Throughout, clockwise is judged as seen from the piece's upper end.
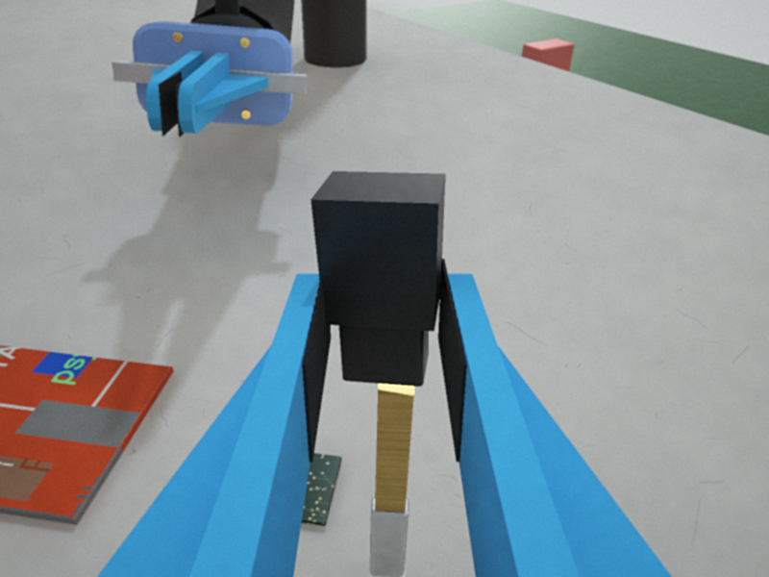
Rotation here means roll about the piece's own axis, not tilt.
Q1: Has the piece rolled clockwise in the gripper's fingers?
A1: yes
